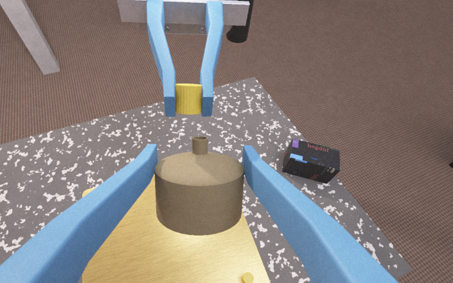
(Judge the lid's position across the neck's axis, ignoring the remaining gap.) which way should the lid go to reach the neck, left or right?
right

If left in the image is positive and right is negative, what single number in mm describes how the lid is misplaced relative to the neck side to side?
+7.6 mm
